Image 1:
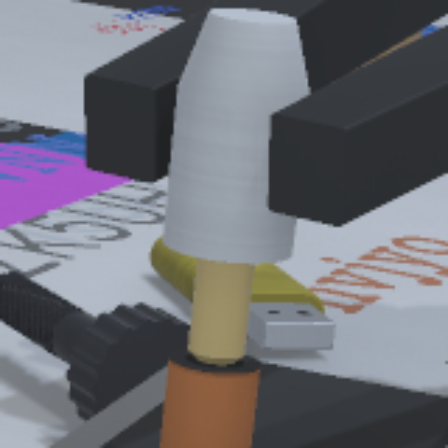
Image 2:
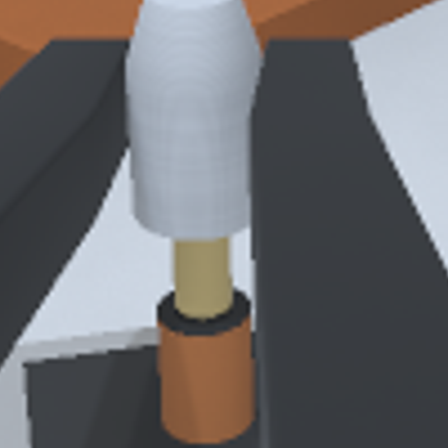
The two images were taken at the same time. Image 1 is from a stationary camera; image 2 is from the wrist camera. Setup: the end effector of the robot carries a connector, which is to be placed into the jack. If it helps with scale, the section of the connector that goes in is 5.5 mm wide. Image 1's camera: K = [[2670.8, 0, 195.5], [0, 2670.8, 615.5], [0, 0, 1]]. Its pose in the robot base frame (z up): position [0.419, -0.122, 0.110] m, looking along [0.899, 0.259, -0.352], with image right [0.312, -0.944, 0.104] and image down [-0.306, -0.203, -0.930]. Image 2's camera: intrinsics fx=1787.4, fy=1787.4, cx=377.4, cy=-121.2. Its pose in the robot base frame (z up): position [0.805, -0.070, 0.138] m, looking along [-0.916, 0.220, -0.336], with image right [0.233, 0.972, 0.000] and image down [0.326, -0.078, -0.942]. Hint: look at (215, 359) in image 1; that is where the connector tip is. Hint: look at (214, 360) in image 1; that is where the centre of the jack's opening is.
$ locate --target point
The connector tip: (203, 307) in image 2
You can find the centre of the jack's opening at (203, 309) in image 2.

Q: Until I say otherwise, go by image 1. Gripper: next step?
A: It's lined up and straight, so guide it straight in.
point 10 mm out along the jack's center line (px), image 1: (226, 259)
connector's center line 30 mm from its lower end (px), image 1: (249, 45)
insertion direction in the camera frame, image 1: [-0.10, 0.93, 0.35]
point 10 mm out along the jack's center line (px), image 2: (200, 216)
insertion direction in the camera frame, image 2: [0.00, 0.94, 0.34]
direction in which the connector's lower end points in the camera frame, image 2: [0.00, 0.94, 0.33]
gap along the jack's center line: 0.2 mm
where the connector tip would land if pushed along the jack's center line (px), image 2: (203, 309)
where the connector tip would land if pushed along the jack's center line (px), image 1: (215, 360)
